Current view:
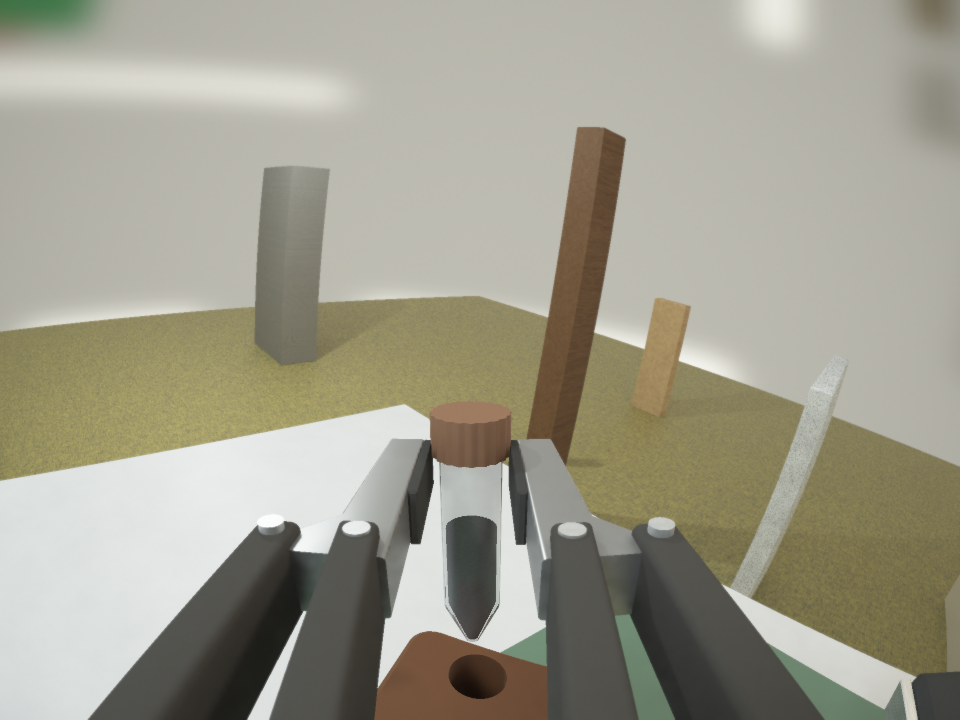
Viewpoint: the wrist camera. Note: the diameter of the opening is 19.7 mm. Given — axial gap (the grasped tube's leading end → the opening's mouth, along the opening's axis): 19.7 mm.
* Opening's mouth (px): [477, 676]
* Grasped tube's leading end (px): [472, 637]
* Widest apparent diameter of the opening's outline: 59 px
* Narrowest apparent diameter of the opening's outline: 44 px
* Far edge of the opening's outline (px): [482, 655]
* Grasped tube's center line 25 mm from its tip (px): [471, 574]
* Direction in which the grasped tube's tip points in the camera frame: [0.00, 0.98, 0.18]
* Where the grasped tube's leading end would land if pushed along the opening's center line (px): [465, 673]
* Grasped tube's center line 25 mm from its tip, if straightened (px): [483, 581]
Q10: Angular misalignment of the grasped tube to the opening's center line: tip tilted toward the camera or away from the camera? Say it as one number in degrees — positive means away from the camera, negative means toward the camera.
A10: -5.7
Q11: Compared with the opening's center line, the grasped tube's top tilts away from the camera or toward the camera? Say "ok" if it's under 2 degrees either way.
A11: Away
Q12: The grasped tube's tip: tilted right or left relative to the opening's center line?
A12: Right
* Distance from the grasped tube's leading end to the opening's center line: 4 mm
